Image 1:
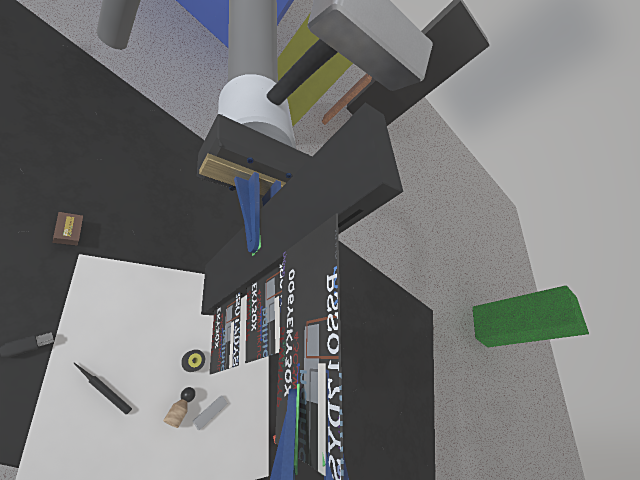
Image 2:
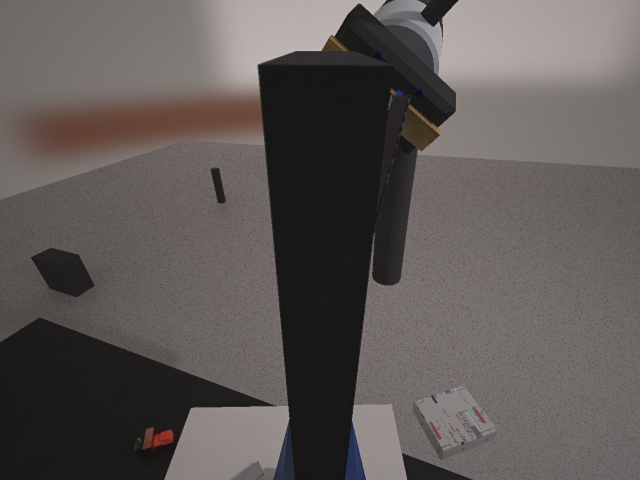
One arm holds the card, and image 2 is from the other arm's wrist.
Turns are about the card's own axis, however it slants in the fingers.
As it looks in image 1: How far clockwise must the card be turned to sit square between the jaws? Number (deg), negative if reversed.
-26
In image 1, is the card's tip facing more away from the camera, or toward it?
away
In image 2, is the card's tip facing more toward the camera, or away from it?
toward
